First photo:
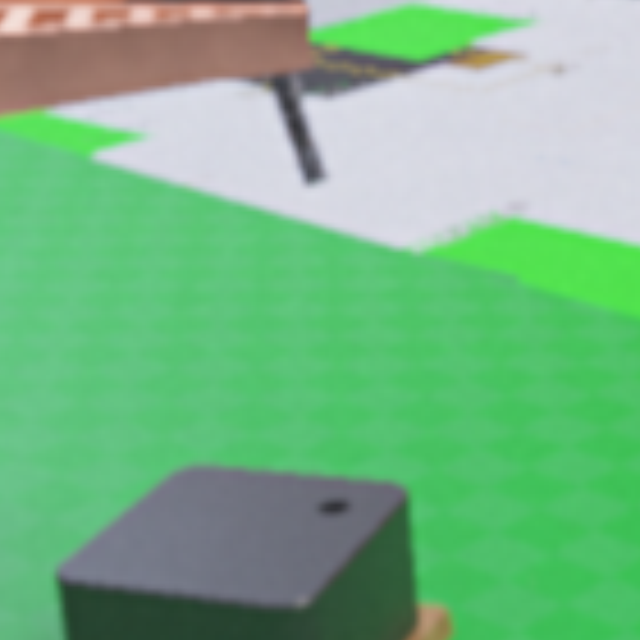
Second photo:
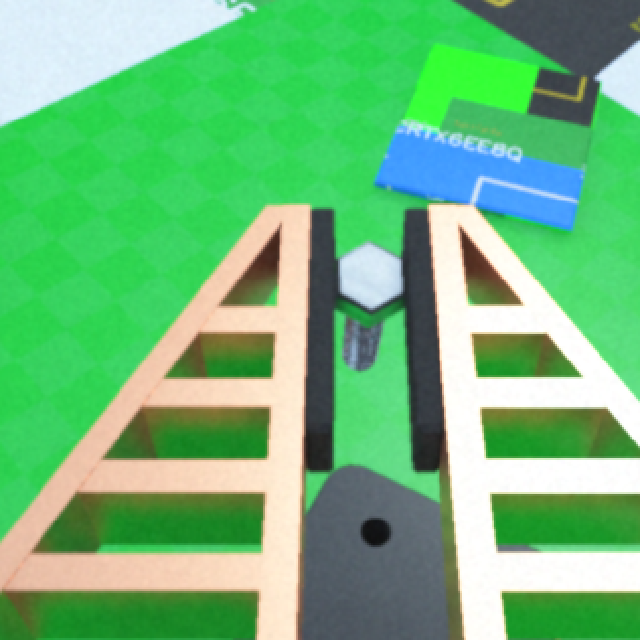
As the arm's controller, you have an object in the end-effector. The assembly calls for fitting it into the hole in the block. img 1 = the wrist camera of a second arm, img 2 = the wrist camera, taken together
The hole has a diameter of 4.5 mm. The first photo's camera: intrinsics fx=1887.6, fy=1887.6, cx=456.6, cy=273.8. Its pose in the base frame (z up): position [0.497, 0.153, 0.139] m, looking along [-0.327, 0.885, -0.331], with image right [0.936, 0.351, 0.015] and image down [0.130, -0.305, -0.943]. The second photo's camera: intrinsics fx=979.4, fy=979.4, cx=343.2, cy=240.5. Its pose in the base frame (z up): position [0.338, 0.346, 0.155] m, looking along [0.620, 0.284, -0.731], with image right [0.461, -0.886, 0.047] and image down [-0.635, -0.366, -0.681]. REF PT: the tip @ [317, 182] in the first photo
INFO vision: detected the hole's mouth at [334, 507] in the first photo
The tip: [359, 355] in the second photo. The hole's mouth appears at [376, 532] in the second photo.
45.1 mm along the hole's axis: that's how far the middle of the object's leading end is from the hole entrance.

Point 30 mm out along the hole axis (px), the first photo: [314, 299]
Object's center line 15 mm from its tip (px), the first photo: [279, 76]
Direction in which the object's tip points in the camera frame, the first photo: [0.30, 0.89, 0.34]
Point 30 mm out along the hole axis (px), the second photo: [383, 435]
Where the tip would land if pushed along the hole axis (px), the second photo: [353, 519]
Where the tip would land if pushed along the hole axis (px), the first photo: [346, 496]
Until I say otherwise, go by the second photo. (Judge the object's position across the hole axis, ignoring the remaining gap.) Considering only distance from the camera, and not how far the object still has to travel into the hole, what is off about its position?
It is too far from the camera
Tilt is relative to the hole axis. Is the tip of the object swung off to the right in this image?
No.
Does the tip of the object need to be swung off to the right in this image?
Yes.
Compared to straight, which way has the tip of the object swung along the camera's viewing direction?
Away from the camera
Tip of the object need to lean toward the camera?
Yes
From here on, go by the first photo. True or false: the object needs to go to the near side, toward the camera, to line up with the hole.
True
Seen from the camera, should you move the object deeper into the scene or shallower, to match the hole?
Shallower
